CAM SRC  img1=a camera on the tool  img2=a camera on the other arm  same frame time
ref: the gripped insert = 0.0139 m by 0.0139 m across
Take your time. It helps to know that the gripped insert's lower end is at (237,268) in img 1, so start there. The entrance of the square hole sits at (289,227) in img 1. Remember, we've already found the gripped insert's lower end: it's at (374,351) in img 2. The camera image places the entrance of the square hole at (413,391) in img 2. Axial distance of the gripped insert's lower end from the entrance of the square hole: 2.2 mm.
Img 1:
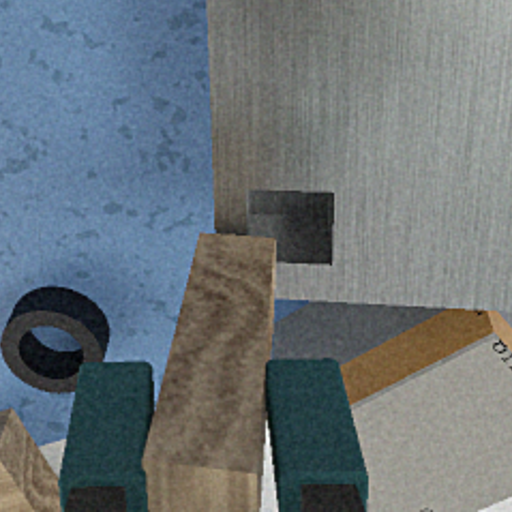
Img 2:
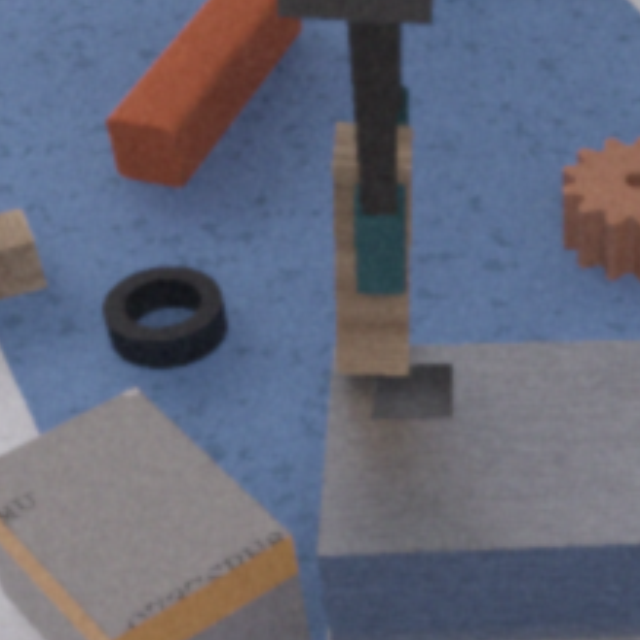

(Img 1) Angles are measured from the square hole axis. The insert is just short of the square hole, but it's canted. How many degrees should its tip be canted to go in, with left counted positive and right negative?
+2°

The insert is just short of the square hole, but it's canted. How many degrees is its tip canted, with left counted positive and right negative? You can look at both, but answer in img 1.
-2°

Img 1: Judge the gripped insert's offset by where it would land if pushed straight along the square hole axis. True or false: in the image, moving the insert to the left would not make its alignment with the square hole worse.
False

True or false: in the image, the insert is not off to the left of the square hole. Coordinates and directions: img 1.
False

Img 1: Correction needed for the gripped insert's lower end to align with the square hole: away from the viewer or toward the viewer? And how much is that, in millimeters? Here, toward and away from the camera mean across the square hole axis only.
toward, 8 mm

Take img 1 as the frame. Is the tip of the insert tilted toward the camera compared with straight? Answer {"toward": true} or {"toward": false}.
{"toward": false}

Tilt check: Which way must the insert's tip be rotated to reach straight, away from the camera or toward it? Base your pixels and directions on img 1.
The tip must be rotated 4° toward the camera.

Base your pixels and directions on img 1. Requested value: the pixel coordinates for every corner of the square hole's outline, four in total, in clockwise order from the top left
(245,189), (334,192), (332,265), (246,261)

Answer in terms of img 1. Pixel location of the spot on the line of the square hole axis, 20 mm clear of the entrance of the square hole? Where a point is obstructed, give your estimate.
(291,306)

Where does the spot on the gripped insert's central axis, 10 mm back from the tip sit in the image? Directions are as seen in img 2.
(374,313)

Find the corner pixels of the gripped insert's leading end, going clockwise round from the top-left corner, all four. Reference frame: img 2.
(341,329), (410,331), (408,375), (337,372)

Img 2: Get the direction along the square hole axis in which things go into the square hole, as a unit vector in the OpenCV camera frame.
[-0.06, 0.70, 0.71]

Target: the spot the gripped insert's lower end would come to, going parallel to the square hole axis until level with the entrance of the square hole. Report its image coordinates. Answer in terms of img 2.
(375,359)

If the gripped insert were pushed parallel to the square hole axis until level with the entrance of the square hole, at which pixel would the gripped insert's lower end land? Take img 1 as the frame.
(237,260)
